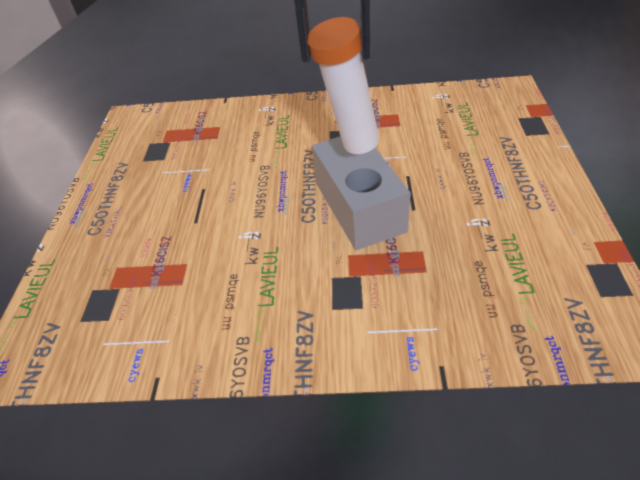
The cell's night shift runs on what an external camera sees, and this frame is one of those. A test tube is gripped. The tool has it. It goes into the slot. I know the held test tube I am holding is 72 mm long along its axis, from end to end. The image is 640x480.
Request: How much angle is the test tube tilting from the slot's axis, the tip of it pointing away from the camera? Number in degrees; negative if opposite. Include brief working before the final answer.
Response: If it were straight, the test tube would be seen about 53° from end-on
It's seen about 47° from end-on
Its back end leans 53 - 47 = 6° toward the camera, so its tip points away from the camera
So: +6
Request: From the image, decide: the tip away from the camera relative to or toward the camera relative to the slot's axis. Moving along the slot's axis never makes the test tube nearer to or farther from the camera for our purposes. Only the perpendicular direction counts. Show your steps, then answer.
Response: Tip at (361,141), slot at (363,180)
Gap along the axis ≈ 28.5 mm
Pushed straight in, it lands at (362,178)
Its miss has a component of 1.7 px away from the camera
Scale that way ≈ 1.04 px/mm
Offset = 1.7 / 1.04 = 1.6 mm
So: away
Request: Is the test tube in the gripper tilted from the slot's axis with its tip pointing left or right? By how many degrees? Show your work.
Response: Tip at (361,141)
50 mm back along its center line: (343,71)
If it were straight, that would be at (358,63)
The difference has a component of 15.8 px left
At about 1.94 px/mm, that's 15.8 / 1.94 = 8.1 mm
Its back end leans asin(8.1 / 50) = 9° that way, so its tip points right
So: right, 9°
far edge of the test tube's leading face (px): (360,130)
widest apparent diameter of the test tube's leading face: 33 px
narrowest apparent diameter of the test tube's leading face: 22 px
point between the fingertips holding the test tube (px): (336,56)
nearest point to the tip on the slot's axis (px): (362,143)
